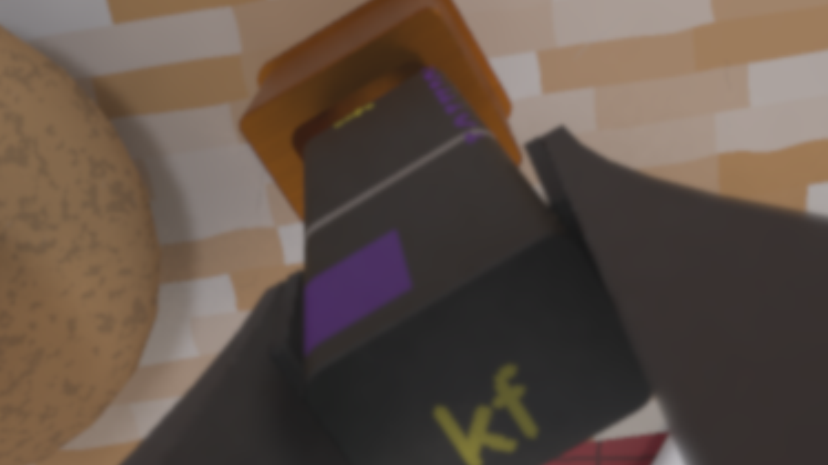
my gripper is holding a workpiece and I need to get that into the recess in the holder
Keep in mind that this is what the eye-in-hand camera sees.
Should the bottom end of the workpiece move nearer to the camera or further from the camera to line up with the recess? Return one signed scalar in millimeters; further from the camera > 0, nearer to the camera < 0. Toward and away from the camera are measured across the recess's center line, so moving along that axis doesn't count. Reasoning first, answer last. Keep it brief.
Leading end at (397, 153), recess at (381, 143)
Gap along the axis ≈ 10.8 mm
Pushed straight in, it lands at (398, 134)
Its miss has a component of 9.2 px nearer to the camera
Scale that way ≈ 5.63 px/mm
Offset = 9.2 / 5.63 = 1.6 mm
So: +1.6
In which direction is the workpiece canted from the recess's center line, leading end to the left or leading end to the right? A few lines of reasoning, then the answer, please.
Leading end at (397, 153)
50 mm back along its center line: (441, 275)
If it were straight, that would be at (395, 289)
The difference has a component of 45.6 px to the right
At about 9.19 px/mm, that's 45.6 / 9.19 = 5.0 mm
Its tail end leans asin(5.0 / 50) = 6° that way, so its leading end points to the left
So: left
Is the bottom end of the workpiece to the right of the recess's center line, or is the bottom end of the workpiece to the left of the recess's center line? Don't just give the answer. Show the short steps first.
Leading end at (397, 153), recess at (381, 143)
Gap along the axis ≈ 10.8 mm
Pushed straight in, it lands at (398, 134)
Its miss has a component of 16.6 px to the right
Scale that way ≈ 5.86 px/mm
Offset = 16.6 / 5.86 = 2.8 mm
So: right
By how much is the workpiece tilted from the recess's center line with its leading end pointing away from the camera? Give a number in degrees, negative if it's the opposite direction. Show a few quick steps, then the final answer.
If it were straight, the workpiece would be seen about 17° from end-on
It's seen about 16° from end-on
Its tail end leans 17 - 16 = 1° nearer to the camera, so its leading end points further from the camera
So: +1
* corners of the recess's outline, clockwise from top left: (283, 134), (419, 54), (478, 152), (345, 227)
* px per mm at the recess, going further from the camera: 5.6
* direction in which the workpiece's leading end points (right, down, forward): [-0.09, -0.29, 0.95]
